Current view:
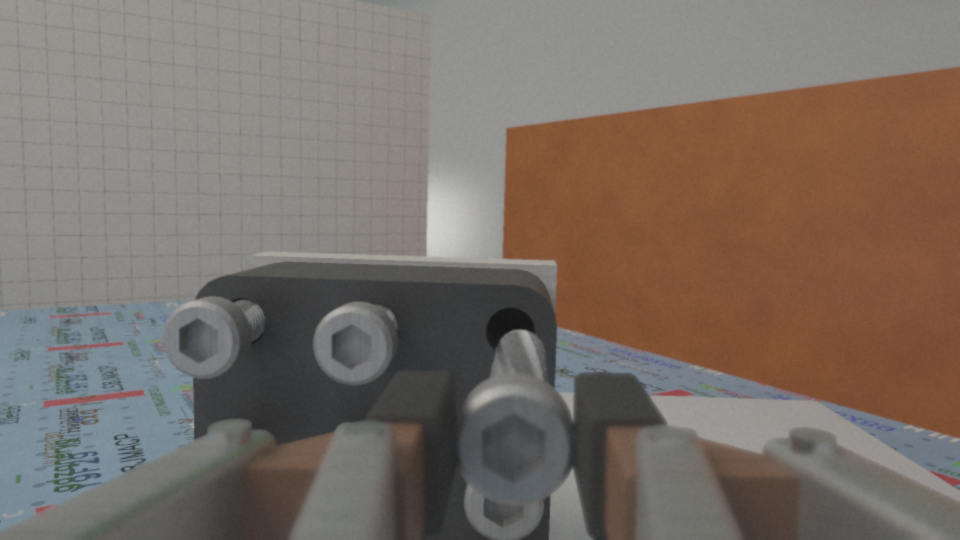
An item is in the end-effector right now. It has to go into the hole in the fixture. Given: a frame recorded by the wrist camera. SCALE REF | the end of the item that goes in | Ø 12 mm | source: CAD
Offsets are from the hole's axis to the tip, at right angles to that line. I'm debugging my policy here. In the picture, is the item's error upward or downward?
Downward
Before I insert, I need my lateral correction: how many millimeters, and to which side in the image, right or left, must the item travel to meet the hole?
2.6 mm, left
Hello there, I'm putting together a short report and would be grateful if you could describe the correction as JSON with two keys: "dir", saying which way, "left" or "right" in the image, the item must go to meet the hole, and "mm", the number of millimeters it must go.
{"dir": "left", "mm": 2.6}
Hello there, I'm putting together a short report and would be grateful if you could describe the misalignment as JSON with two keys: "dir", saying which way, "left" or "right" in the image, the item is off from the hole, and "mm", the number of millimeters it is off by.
{"dir": "right", "mm": 2.6}
